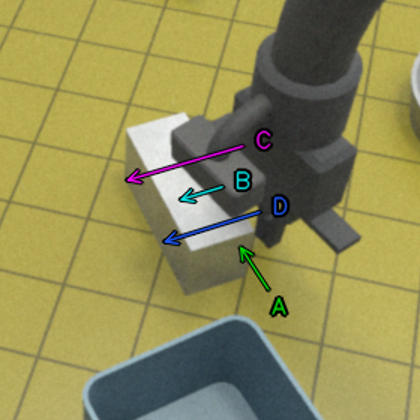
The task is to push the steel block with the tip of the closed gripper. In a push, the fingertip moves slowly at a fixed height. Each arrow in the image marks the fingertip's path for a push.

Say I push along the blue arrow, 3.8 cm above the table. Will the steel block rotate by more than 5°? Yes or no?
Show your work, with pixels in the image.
The push goes from (259, 212) to (165, 241).
In the image, it goes mostly left.
The center of mass is at (184, 202). Projected to the push's height, it's at (186, 192).
The push's line passes below the center of mass.
Pushing left, below the center of mass, turns it clockwise.
Answer: Yes
